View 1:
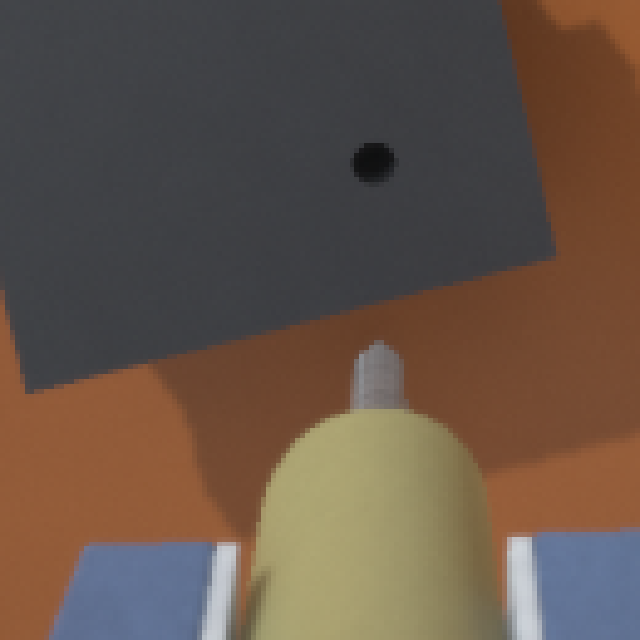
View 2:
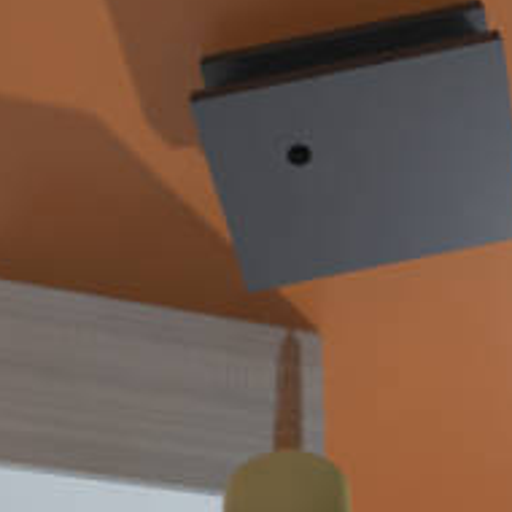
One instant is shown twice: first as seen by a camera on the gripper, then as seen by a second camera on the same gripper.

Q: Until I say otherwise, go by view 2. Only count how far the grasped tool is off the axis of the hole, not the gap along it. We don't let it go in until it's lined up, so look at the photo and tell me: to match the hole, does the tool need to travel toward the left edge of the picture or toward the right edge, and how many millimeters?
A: Toward the right edge, 0.8 mm
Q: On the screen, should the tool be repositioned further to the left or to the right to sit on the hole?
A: It should be repositioned further to the right.
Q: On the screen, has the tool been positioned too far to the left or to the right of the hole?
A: It has been positioned too far to the left.
